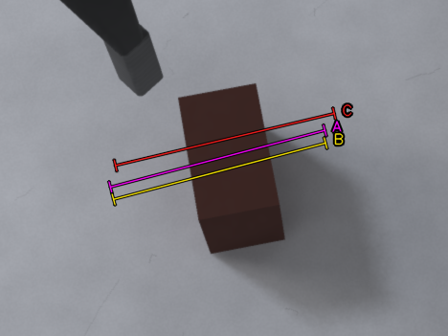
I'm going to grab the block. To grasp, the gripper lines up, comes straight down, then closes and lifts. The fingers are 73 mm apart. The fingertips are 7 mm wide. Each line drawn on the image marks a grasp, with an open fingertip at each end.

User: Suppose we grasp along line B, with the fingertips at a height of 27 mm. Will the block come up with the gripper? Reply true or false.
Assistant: true
